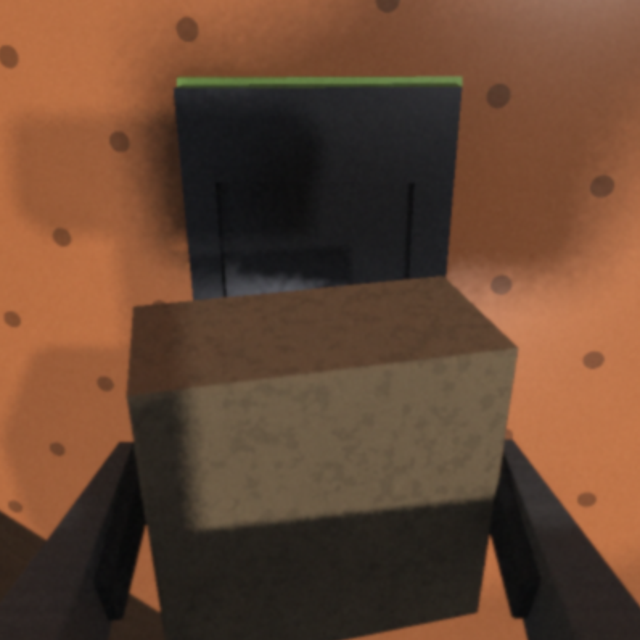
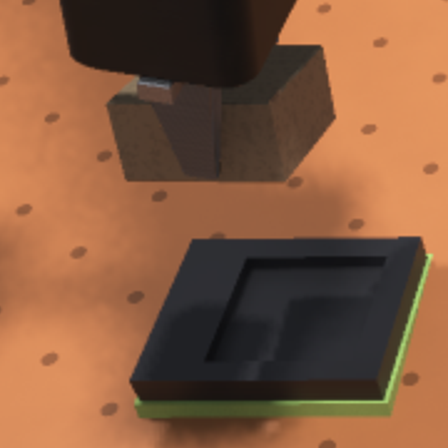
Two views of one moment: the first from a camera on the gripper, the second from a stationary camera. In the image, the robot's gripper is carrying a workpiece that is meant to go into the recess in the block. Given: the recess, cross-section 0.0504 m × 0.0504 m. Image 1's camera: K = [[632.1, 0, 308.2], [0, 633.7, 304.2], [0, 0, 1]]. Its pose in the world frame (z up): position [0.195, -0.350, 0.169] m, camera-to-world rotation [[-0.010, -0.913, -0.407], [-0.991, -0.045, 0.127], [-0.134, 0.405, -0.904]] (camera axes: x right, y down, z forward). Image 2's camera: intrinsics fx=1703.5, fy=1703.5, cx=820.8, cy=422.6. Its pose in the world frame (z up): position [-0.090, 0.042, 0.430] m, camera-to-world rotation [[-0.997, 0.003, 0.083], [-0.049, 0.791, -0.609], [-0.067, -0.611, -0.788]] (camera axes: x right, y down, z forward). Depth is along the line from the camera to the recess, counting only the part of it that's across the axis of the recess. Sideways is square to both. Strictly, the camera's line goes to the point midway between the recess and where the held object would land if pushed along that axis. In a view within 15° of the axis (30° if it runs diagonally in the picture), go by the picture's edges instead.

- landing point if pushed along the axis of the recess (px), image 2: (298, 306)
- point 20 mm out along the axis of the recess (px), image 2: (280, 263)
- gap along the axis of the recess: 67.0 mm
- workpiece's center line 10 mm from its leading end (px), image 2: (228, 119)
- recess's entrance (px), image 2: (297, 307)
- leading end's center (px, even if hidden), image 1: (297, 418)
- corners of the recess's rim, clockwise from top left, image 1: (215, 182), (414, 182), (404, 360), (227, 356)
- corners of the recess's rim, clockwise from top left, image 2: (246, 257), (387, 256), (352, 360), (203, 361)
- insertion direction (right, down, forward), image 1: [0.06, -0.41, 0.91]
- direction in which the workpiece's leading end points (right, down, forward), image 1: [-0.21, -0.42, 0.88]
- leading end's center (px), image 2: (234, 150)
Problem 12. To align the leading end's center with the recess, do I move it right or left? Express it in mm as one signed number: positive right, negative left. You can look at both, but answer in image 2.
-0.2
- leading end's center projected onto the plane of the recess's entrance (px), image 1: (316, 275)
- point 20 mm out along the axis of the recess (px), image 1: (310, 306)
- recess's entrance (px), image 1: (314, 275)
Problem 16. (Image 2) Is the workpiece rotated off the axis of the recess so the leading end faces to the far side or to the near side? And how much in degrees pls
13 degrees to the near side
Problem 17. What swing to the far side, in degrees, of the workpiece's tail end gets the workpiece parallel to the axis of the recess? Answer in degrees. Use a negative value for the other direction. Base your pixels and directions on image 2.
-13
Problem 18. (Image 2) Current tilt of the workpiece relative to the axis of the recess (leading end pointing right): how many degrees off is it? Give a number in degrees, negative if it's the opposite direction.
-9
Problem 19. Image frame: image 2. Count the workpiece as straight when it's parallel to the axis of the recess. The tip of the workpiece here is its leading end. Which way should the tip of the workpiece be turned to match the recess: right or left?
Right
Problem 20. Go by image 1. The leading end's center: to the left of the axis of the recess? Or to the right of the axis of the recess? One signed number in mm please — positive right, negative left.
0.5
